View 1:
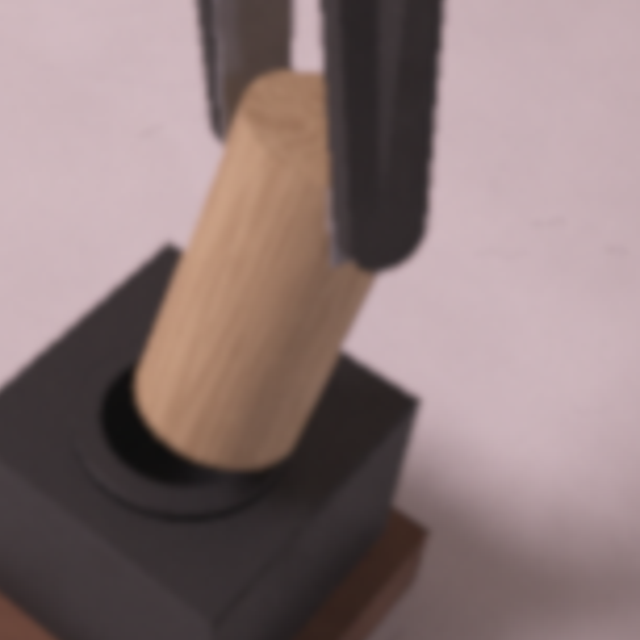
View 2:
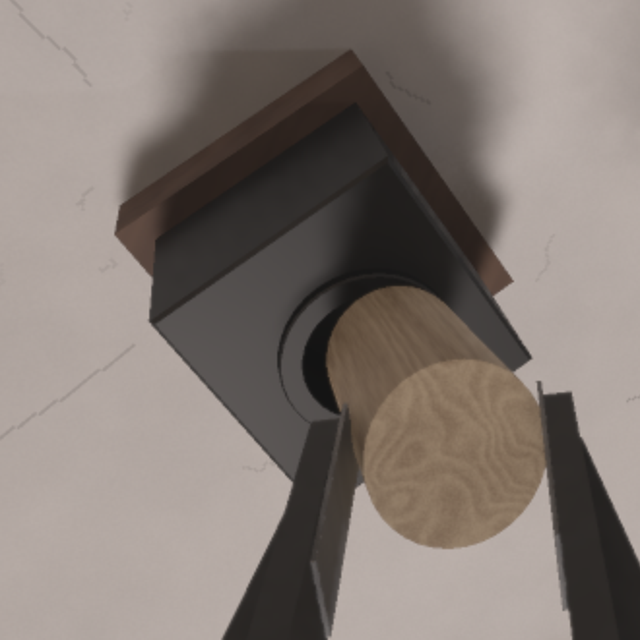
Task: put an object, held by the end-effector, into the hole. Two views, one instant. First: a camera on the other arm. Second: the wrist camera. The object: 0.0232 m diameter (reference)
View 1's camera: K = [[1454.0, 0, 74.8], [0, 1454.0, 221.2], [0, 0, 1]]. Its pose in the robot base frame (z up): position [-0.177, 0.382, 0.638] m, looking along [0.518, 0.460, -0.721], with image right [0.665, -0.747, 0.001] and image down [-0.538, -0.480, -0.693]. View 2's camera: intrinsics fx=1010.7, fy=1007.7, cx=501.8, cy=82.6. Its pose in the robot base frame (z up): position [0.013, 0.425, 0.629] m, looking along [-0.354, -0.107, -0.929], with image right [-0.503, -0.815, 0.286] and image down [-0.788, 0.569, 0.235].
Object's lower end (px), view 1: [218, 401]
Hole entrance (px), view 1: [182, 417]
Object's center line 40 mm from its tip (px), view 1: [315, 181]
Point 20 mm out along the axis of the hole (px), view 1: [190, 326]
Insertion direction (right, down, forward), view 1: [0.00, 0.69, 0.72]
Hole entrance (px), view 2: [370, 358]
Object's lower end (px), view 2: [396, 354]
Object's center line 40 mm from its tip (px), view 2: [444, 432]
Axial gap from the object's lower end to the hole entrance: 6.8 mm
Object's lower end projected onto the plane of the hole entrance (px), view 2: [389, 336]
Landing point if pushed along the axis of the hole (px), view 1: [215, 430]
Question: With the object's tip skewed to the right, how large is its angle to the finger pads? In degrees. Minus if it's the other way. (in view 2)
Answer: -15
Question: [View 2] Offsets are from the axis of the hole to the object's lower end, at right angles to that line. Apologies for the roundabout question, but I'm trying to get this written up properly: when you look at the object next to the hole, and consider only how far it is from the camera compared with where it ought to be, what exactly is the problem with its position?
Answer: It's too close to the camera
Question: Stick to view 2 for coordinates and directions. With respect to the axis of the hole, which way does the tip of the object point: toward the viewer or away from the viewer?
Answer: Away
